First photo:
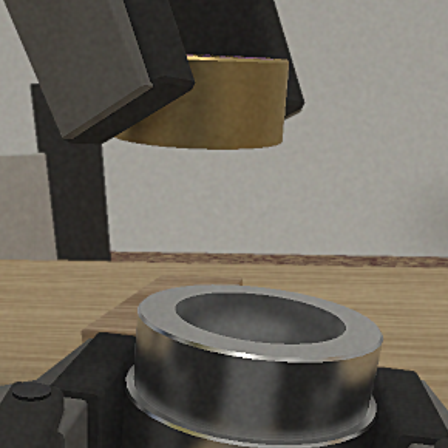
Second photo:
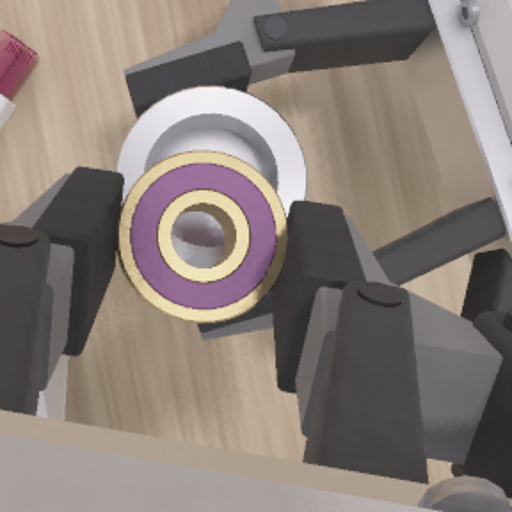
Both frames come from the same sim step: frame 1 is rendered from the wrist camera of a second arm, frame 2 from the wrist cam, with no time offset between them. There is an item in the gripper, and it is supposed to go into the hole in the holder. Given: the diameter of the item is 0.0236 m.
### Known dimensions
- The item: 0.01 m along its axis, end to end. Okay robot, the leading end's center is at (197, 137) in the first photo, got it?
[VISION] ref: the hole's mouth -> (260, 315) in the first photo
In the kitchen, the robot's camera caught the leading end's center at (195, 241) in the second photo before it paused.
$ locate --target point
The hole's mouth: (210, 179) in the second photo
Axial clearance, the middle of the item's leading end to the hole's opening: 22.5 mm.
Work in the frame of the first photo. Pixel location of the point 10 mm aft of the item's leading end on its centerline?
(199, 55)

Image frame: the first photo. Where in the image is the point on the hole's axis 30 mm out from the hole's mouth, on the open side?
(290, 82)

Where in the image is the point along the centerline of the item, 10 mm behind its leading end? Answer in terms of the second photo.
(203, 235)

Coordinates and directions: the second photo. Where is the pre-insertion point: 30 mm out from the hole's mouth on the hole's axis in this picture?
(217, 142)

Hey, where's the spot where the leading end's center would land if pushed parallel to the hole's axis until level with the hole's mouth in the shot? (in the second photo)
(194, 252)

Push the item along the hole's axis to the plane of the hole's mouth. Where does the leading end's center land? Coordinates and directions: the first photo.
(185, 294)

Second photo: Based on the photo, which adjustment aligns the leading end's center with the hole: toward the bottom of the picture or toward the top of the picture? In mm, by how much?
Up, 13.2 mm

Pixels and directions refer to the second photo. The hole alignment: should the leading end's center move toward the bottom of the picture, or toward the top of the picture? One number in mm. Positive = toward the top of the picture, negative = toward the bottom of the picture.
13.2

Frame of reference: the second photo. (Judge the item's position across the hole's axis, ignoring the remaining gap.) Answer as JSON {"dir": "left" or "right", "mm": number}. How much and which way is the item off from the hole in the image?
{"dir": "left", "mm": 3.0}

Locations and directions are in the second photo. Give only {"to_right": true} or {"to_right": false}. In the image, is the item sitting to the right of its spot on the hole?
{"to_right": false}

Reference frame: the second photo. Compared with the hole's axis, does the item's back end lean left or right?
Right

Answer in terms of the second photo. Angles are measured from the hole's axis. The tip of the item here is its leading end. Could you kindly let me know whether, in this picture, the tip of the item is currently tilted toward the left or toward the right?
The tip is tilted toward the left.

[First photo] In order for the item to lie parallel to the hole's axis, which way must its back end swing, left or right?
Right

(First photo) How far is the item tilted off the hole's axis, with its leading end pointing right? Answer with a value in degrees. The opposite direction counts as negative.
3
